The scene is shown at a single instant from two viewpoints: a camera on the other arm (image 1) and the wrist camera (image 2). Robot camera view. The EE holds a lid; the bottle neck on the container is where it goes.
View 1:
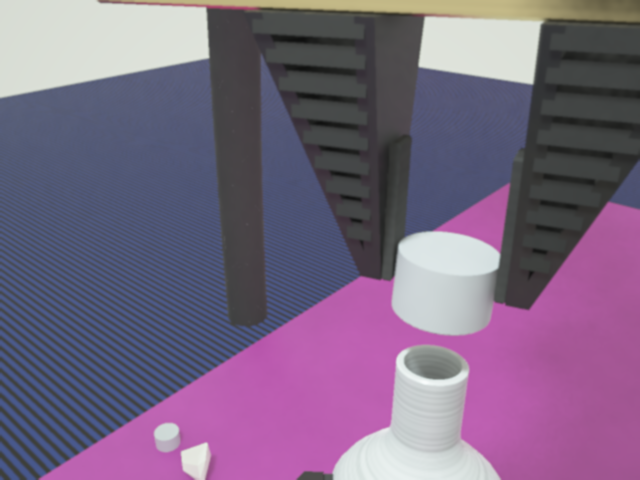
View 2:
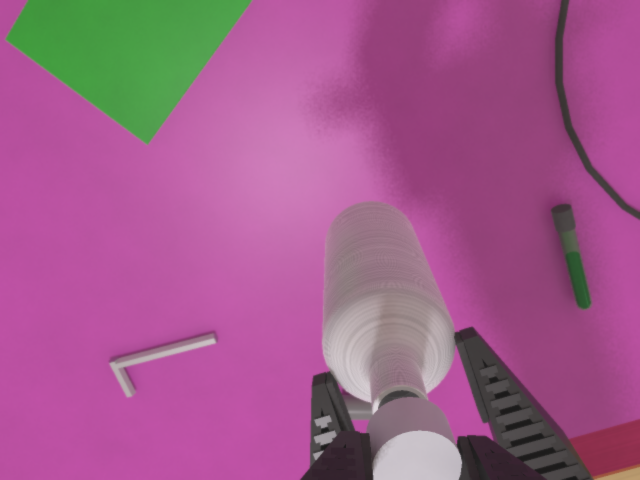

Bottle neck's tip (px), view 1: (432, 363)
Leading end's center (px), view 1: (440, 309)
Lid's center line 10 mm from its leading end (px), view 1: (448, 261)
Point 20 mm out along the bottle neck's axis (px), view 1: (443, 266)
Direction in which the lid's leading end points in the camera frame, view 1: [-0.06, 0.91, 0.40]
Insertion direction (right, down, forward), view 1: [-0.03, 0.93, 0.37]
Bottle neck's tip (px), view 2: (401, 410)
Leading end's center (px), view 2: (407, 432)
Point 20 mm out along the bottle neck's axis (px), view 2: (411, 467)
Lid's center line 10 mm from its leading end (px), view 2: (415, 462)
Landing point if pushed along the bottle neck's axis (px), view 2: (402, 404)
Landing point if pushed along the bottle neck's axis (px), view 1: (435, 358)
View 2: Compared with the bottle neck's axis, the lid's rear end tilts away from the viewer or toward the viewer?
Away
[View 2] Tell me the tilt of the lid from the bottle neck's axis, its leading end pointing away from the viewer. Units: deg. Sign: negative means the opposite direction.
-2
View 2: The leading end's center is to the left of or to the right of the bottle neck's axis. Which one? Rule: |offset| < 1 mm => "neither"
neither
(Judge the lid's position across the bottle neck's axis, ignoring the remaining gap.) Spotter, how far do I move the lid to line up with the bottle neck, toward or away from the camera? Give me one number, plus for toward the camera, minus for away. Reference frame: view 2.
-1.7 mm
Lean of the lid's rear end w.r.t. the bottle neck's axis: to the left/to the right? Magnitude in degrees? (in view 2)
Right, 2 deg
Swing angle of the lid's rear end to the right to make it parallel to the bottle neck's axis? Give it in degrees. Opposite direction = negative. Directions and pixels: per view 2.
-2
